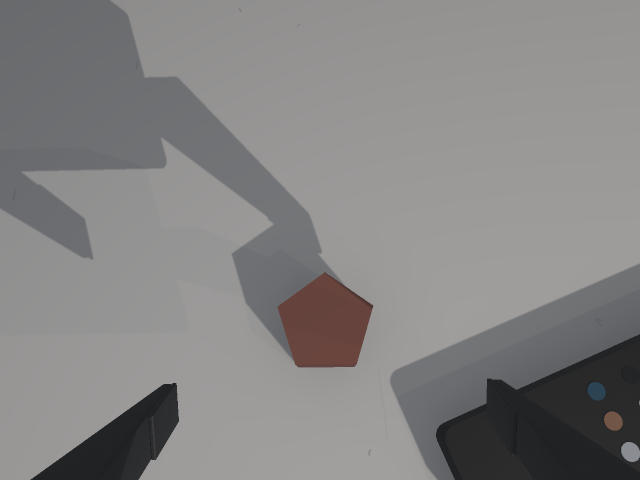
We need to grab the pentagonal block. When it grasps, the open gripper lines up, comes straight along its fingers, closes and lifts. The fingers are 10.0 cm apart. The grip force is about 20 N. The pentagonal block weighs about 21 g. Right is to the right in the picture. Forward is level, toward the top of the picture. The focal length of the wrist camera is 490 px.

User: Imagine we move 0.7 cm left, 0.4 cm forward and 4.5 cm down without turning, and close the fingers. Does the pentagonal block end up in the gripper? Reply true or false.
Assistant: false

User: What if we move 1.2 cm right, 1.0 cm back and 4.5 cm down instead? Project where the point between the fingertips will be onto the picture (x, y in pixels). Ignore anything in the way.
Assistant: (360, 425)

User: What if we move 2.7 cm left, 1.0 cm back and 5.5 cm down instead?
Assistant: (268, 423)
